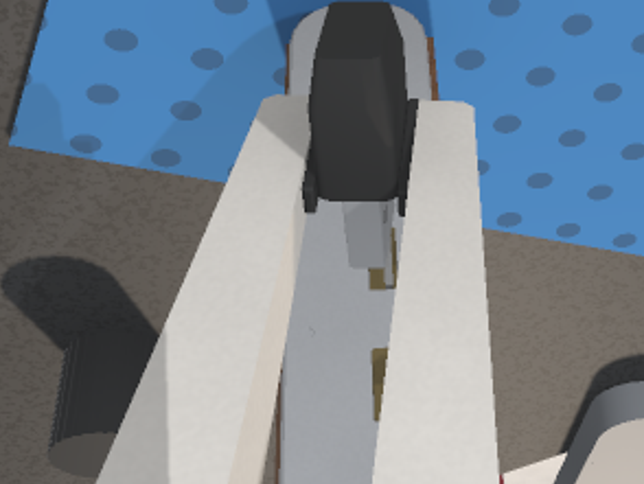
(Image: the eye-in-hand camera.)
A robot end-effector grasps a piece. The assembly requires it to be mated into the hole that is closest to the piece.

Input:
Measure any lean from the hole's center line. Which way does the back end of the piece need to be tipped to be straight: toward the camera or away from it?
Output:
The back end needs to be tipped toward the camera.

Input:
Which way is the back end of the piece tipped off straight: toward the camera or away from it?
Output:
The back end is tipped away from the camera.

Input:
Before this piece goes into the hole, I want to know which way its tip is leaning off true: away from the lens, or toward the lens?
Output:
Toward the lens

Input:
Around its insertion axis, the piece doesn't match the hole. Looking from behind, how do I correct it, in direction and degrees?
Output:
Counter-clockwise by 8°

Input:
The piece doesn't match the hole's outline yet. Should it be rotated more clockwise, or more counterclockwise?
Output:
It should be rotated more counterclockwise.

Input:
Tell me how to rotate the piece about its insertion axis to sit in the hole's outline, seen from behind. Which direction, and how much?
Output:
Counterclockwise, 8 degrees

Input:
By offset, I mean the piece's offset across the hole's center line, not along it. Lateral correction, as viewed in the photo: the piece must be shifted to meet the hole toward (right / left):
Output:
Right

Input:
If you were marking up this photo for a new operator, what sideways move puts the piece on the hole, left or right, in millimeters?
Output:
Right, 0.9 mm

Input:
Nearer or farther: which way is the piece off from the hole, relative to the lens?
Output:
Nearer

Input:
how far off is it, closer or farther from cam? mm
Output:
closer, 1.9 mm
